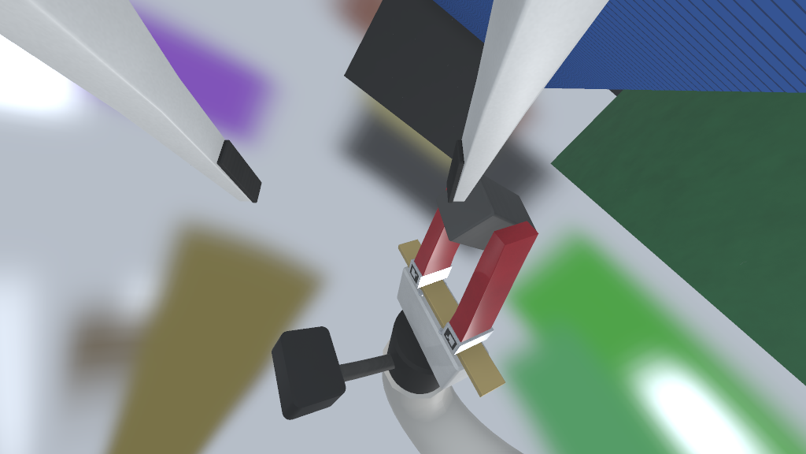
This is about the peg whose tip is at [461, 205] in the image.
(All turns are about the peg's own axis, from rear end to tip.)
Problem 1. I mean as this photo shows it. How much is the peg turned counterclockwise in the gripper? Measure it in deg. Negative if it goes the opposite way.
-15

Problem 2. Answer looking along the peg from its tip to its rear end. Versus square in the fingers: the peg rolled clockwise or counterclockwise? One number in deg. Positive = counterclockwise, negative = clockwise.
-15

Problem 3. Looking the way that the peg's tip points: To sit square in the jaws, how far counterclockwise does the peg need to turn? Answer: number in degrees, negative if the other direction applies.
-15

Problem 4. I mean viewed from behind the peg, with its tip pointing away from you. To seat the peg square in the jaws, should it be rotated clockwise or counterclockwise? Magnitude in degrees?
15° clockwise
